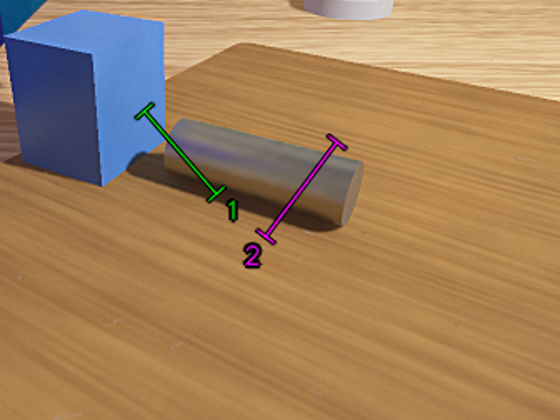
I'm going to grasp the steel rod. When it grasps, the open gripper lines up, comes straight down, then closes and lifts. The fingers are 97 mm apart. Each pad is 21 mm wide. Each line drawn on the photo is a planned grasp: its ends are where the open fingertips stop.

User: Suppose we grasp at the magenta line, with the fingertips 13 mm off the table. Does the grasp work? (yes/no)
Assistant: yes
